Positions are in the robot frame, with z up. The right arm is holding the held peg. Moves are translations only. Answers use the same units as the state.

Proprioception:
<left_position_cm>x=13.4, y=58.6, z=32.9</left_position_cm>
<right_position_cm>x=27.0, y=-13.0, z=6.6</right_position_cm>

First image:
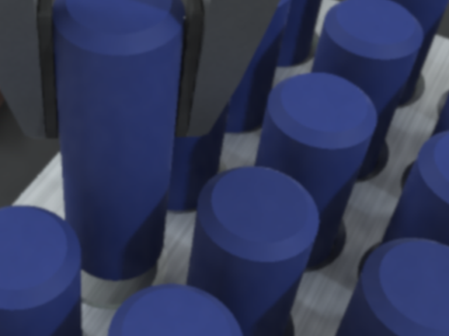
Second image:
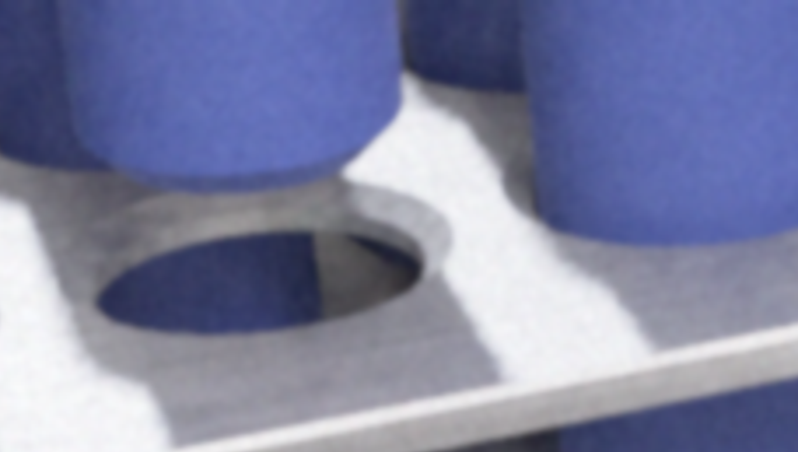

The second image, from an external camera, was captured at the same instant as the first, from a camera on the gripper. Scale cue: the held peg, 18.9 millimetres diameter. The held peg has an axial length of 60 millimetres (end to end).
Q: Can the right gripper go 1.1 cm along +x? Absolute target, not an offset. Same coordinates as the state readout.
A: x=28.1, y=-13.0, z=6.6

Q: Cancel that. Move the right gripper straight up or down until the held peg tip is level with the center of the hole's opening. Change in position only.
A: x=0.0, y=0.0, z=-0.6
